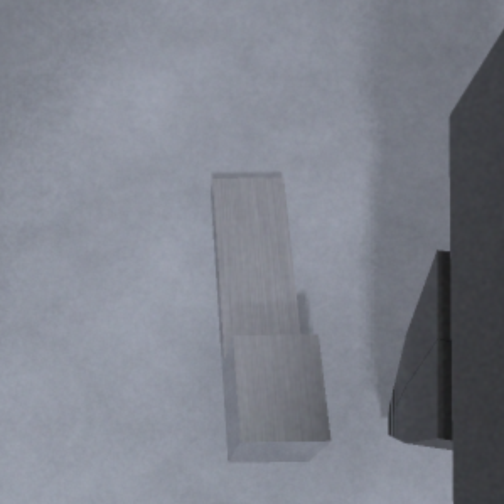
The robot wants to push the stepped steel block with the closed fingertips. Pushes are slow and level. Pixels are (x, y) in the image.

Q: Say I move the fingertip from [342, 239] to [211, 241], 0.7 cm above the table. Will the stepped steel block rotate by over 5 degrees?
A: Yes
